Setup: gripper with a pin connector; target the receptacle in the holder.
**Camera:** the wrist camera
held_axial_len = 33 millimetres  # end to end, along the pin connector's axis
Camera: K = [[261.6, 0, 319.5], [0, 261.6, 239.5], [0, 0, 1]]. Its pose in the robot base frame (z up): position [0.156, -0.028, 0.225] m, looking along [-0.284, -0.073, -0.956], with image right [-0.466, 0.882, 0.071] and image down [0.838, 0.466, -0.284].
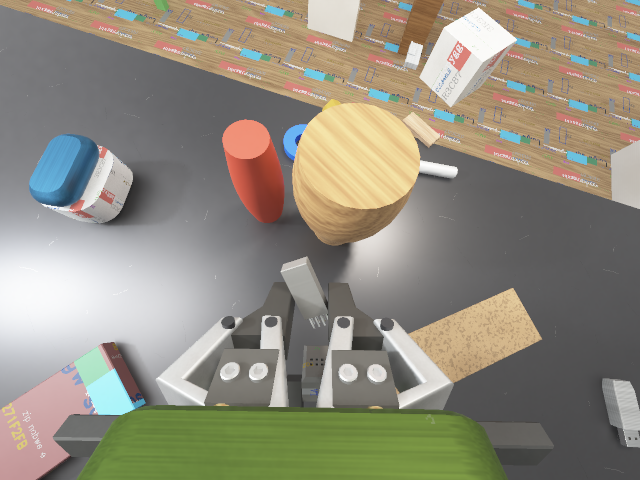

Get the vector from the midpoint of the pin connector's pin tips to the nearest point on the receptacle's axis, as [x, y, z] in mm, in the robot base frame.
[3.1, 0.0, 2.6]
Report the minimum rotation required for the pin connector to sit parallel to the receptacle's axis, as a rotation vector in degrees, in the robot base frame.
[-16, -2, -14]
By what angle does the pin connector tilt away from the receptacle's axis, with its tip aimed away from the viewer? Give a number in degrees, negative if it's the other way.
-5
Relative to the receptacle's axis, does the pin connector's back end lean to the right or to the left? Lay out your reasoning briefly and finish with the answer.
Tip at [322, 323]
30 mm back along its center line: [296, 269]
If it were straight, that would be at [322, 268]
The difference has a component of 26.5 px to the left
At about 2.49 px/mm, that's 26.5 / 2.49 = 10.6 mm
Its back end leans asin(10.6 / 30) = 21° that way, so its tip points to the right
So: Left
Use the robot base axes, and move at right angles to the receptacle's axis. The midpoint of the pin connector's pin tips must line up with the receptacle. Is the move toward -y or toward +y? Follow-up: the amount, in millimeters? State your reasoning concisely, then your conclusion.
Move to the right ≈ -1.3 mm, along [-0.46, 0.88, 0.07]
Move away from the viewer ≈ -3.9 mm, along [-0.65, -0.28, -0.70]
y: -1.3 × 0.88 + -3.9 × -0.28 = -0.1 mm
So: 0.1 mm -y
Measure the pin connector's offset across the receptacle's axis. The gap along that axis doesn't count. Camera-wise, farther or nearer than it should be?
Farther
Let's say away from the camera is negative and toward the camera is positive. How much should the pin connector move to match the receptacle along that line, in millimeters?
+3.9 mm
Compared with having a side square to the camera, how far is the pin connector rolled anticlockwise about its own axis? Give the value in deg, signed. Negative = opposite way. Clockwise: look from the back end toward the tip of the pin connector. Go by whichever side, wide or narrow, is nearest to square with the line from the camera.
-18
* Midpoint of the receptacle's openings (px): [319, 361]
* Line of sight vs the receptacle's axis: 37°
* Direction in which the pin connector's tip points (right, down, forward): [0.35, 0.86, 0.37]
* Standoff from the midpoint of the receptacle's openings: 21.0 mm
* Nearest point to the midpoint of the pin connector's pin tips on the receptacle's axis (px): [319, 330]
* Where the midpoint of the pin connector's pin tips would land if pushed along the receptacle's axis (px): [322, 354]
